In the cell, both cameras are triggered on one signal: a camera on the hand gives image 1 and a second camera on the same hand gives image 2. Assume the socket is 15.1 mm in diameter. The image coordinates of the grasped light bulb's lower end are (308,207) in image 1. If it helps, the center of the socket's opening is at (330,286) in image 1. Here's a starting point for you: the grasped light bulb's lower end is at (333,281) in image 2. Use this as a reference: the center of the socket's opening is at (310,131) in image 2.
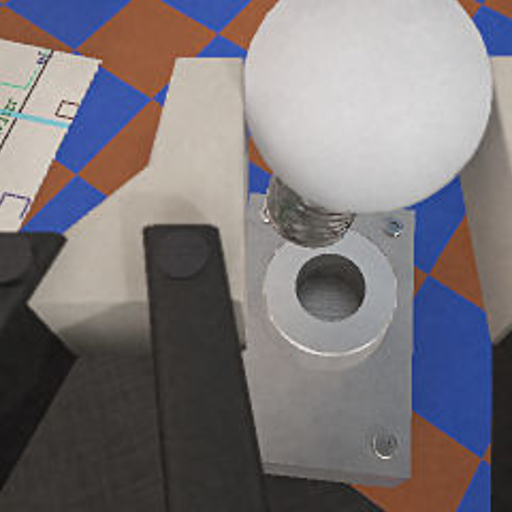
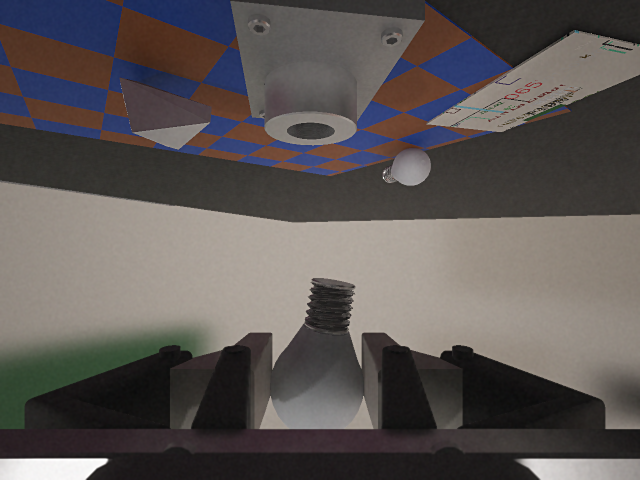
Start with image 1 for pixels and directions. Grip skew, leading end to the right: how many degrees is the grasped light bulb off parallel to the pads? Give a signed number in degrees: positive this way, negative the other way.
-9
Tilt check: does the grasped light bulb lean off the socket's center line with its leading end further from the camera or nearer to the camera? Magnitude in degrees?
nearer, 2 deg
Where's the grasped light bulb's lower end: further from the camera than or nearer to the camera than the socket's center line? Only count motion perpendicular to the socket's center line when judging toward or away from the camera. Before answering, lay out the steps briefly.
Image 1: leading end at (308,207), socket at (330,286)
Image 2: leading end at (333,281), socket at (310,131)
Let g be the gap along the axis, d the offset away from image 1's camera, and s the offset to the right in image 1
s ≈ -6.1 mm
In image 1 it looks 10.7 mm out along the axis: 0.34 g + 0.94 d + 0.06 s = 10.7
In image 2 it looks 42.7 mm out along the axis: 0.94 g + 0.32 d - 0.06 s = 42.7
Solving: g = 46.8 mm, d = -5.2 mm
Final answer: nearer
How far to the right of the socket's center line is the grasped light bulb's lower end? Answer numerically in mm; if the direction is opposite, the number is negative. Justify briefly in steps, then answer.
Leading end at (308,207), socket at (330,286)
Gap along the axis ≈ 46.6 mm
Pushed straight in, it lands at (298,304)
Its miss has a component of 28.8 px to the left
Scale that way ≈ 4.74 px/mm
Offset = 28.8 / 4.74 = 6.1 mm
Final answer: -6.1
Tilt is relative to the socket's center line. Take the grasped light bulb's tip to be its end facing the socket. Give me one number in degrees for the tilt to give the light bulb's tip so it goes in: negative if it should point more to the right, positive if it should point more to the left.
-9°
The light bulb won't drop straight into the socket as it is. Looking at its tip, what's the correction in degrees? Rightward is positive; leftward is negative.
+9°
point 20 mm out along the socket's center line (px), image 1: (338,250)
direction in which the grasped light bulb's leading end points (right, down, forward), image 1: [-0.21, 0.52, 0.83]
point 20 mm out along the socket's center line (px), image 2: (310,195)
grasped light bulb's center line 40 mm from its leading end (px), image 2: (312,413)
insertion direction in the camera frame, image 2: [0.00, -1.00, 0.01]
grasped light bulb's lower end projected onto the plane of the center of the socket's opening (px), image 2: (333,127)
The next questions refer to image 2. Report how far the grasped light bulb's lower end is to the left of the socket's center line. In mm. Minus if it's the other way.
-7.0
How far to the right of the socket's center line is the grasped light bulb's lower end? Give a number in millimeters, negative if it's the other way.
7.0
